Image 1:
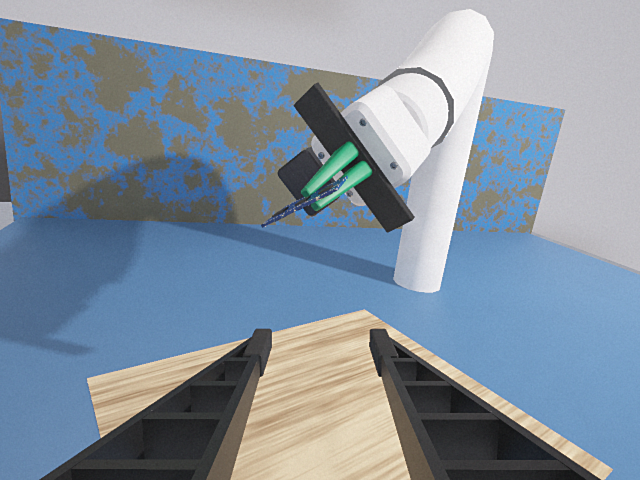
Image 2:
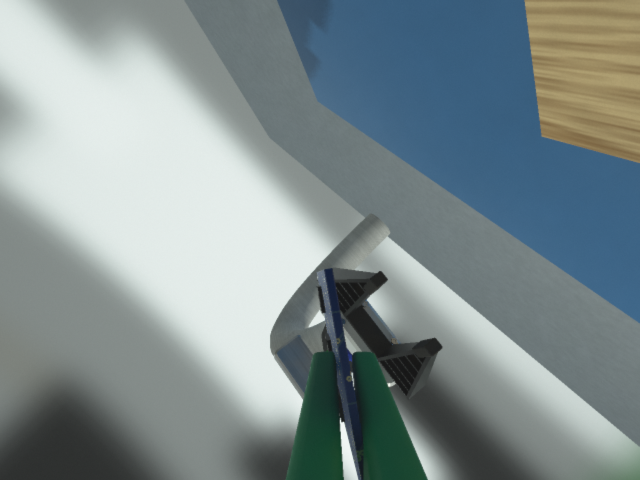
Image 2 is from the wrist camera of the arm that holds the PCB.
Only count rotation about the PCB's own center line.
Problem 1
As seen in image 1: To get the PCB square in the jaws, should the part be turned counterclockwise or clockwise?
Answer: Counterclockwise
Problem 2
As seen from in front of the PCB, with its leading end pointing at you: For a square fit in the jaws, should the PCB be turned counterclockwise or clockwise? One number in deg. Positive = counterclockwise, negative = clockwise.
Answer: 10
